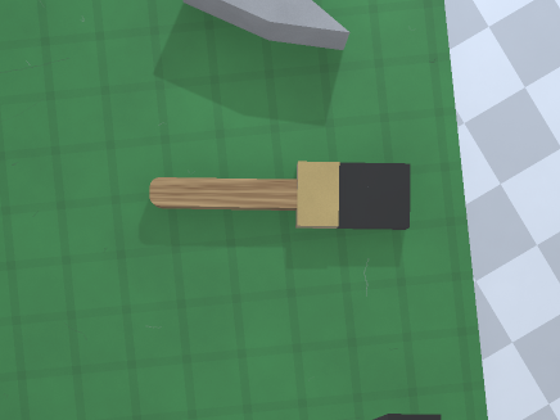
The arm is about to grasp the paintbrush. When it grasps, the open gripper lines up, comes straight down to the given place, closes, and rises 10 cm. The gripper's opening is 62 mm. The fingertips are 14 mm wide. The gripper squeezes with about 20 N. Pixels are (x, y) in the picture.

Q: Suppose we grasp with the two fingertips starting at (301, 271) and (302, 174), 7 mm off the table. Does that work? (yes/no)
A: no
